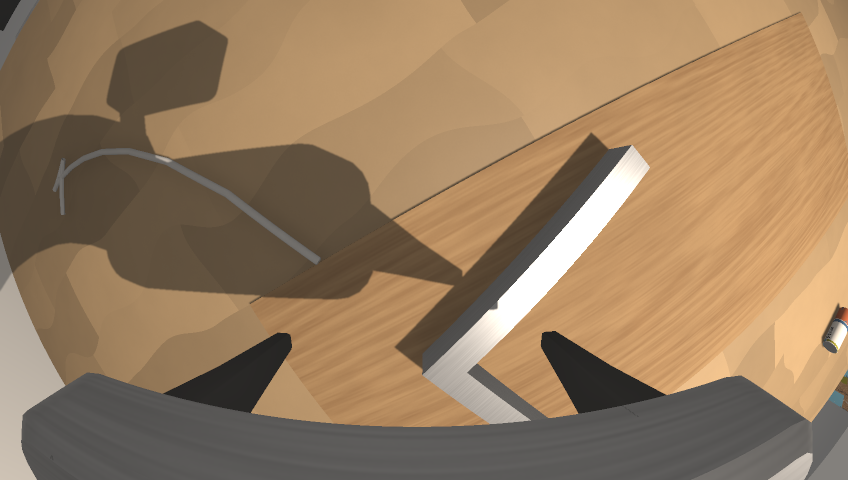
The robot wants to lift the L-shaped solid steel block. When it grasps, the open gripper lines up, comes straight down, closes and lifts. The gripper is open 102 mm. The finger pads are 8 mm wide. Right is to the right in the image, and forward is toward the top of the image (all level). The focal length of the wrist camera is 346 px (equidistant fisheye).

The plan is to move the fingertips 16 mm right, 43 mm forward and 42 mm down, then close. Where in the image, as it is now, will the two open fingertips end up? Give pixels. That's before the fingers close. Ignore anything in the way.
(345, 225) and (550, 223)

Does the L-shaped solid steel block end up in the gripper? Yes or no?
No

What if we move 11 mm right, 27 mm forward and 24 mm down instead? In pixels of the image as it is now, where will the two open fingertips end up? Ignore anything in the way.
(327, 264) and (551, 261)

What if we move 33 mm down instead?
(314, 314) and (520, 312)

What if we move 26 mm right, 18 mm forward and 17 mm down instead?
(357, 290) and (585, 284)

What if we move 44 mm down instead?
(321, 306) and (515, 304)

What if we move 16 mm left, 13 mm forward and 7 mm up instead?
(246, 314) and (510, 316)

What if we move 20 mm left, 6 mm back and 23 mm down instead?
(272, 329) and (484, 332)

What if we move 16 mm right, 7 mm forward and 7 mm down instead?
(330, 320) and (572, 315)
